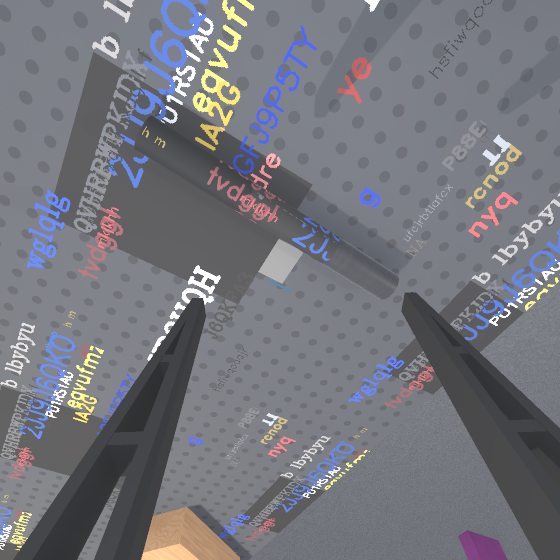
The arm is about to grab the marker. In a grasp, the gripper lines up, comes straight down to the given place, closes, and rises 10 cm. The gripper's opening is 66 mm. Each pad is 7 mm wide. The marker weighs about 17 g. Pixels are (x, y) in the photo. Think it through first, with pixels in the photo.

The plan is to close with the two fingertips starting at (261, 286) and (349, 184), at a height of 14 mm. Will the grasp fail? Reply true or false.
Way in: clear.
The fingers overlap it by 2 mm from their tips.
They meet a corner or a slope.
That's too steep for friction to hold.
Answer: true
